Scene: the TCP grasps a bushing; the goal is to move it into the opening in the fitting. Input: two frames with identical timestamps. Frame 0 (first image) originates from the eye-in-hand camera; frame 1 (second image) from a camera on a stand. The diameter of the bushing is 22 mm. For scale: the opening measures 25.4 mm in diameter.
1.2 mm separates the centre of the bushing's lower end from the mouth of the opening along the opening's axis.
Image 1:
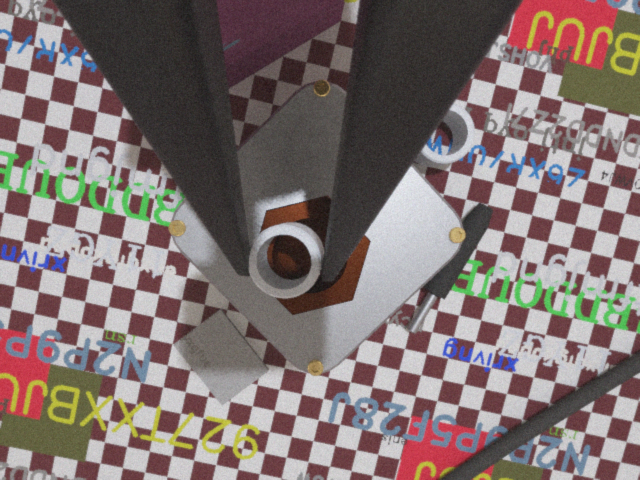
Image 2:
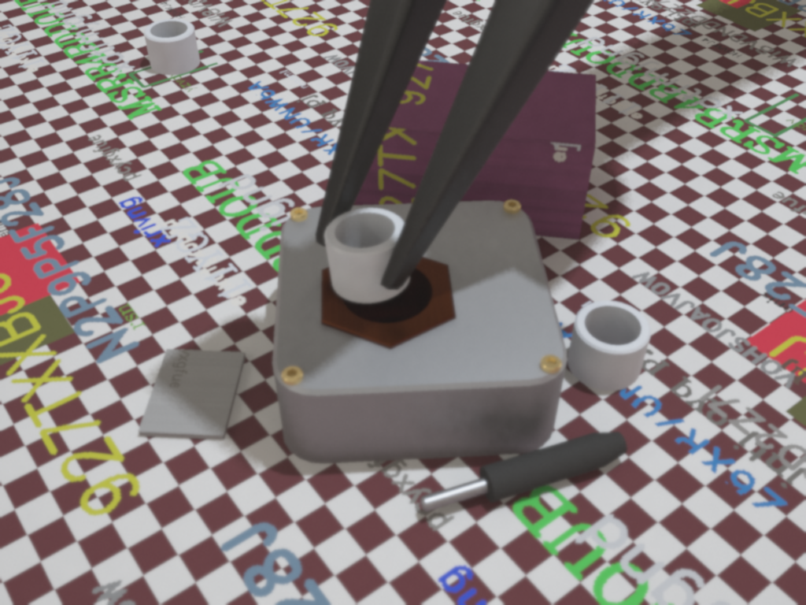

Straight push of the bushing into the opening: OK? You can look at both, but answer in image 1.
No. Tilt the bushing's tail end 6 deg right, pivoting on its leading end. Move the bushing 6.2 mm right. Then push it straight in.
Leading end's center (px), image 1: (291, 255)
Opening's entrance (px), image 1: (309, 256)
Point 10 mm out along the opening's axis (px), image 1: (310, 259)
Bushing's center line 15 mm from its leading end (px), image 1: (284, 261)
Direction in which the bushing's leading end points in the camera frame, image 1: [0.07, -0.08, 0.99]
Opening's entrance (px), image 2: (386, 291)
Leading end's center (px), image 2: (371, 277)
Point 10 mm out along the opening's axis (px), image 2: (386, 263)
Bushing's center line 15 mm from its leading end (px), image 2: (365, 234)
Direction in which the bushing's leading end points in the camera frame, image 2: [0.07, 0.76, 0.65]
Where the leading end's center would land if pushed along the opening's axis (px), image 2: (371, 280)
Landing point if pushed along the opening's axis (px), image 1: (291, 255)
